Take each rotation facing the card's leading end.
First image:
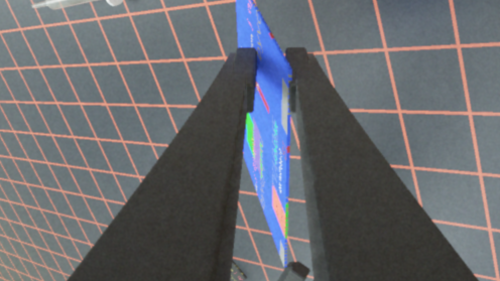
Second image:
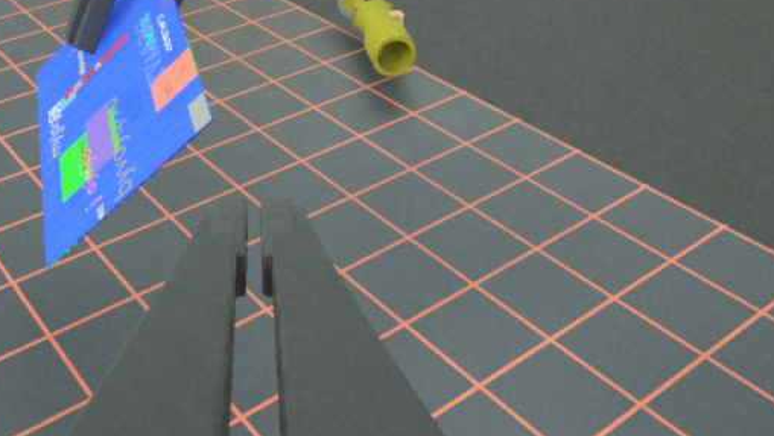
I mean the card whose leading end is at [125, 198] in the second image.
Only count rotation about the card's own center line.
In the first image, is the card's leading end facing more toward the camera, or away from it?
away
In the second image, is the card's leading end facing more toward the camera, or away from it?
toward
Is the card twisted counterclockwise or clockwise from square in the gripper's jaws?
clockwise
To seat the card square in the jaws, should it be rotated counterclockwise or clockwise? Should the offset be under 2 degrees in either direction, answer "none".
counterclockwise
